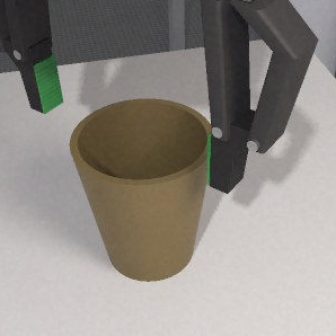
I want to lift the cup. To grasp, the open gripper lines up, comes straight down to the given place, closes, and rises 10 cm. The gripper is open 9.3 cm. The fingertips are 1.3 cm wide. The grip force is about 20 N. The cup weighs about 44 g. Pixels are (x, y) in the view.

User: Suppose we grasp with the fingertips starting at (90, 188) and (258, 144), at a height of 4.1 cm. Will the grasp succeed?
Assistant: No
